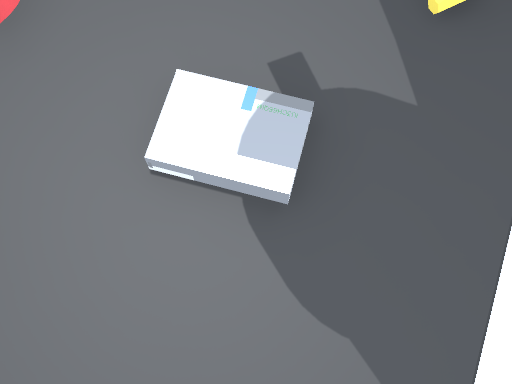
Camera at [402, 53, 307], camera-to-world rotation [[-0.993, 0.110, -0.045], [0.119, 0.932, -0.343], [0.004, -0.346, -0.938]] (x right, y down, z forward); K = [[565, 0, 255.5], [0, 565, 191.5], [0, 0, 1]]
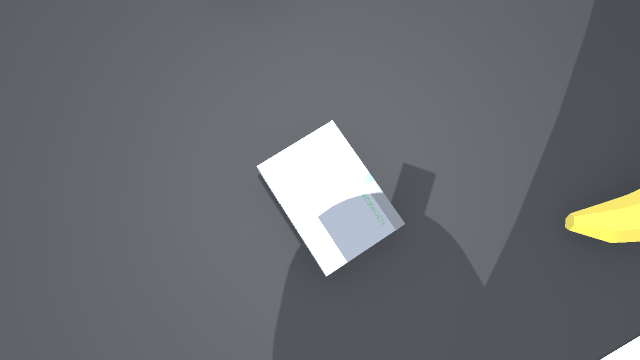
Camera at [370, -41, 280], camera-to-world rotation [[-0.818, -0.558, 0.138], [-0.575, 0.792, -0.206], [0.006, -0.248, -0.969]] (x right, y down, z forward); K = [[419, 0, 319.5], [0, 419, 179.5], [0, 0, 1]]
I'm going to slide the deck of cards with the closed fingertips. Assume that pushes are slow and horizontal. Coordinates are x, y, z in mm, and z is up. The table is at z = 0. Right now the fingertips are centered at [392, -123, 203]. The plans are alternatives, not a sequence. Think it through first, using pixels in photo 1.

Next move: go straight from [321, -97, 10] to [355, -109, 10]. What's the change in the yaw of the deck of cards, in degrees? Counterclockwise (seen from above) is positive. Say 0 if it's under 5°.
Center of mass: [231, 135]
Path: [359, 114] to [299, 102]
Looking along the push, its line passes 29 mm right of the center of mass.
Pushing on the right turns it counterclockwise.
Answer: 11

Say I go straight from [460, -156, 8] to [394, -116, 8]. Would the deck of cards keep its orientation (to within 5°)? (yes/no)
Center of mass: [231, 135]
Path: [119, 55] to [233, 100]
Looking along the push, its line passes 22 mm left of the center of mass.
Pushing on the left turns it clockwise.
Answer: no
